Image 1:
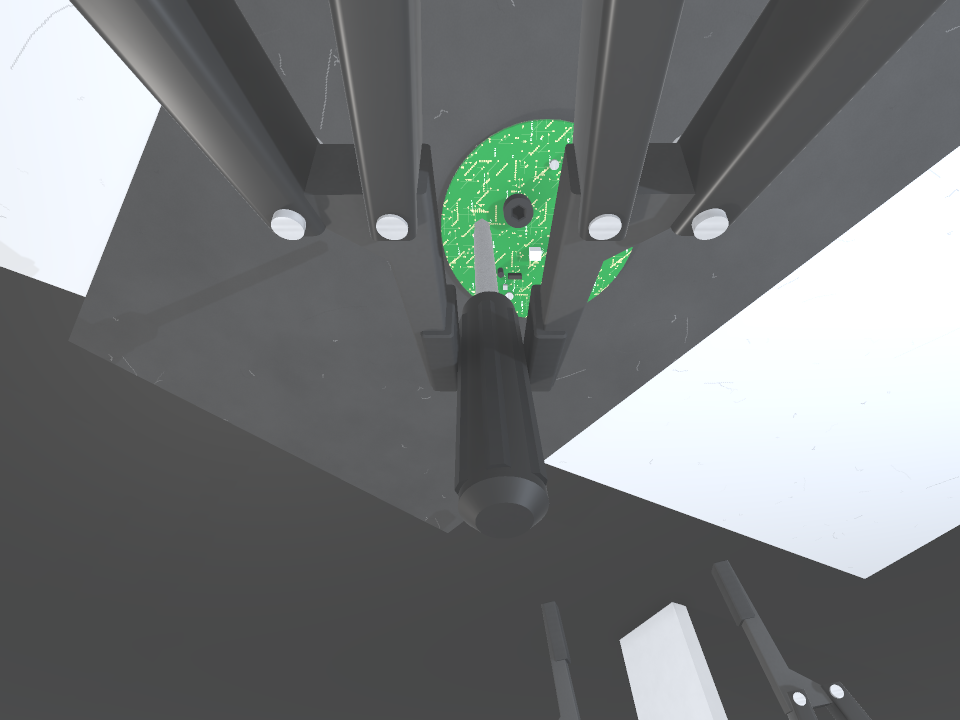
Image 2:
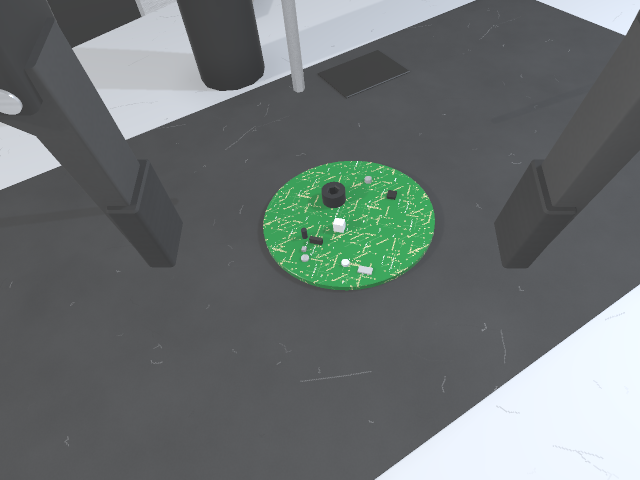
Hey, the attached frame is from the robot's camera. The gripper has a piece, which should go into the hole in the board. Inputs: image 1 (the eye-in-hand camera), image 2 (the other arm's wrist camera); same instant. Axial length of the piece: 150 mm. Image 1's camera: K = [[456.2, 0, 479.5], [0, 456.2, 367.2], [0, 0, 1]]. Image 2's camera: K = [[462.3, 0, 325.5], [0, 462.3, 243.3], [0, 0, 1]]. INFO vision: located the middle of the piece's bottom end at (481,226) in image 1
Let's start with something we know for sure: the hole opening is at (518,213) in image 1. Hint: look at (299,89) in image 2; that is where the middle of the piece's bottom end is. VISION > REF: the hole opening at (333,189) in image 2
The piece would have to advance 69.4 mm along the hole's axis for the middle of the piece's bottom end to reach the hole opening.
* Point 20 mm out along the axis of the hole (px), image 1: (521,224)
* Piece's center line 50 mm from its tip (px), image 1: (485,274)
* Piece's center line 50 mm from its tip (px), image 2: (289,9)
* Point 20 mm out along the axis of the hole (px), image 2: (331,168)
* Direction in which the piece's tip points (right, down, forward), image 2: [0.07, 0.62, 0.78]
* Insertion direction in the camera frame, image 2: [0.08, 0.64, 0.76]
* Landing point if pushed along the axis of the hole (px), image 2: (311,172)
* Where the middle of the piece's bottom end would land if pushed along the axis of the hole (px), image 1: (481,187)

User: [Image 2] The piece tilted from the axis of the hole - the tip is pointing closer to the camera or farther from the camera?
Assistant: Farther

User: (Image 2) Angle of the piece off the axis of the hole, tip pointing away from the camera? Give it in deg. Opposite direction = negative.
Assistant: 2

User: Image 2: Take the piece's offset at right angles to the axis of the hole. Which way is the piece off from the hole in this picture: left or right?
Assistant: left

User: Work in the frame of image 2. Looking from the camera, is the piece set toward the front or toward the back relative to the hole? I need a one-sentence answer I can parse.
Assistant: It is set toward the back.

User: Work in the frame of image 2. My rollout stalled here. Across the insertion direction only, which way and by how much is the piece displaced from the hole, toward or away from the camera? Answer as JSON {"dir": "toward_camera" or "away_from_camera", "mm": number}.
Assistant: {"dir": "away_from_camera", "mm": 21.4}

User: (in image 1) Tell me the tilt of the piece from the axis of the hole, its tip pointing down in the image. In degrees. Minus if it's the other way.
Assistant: -1
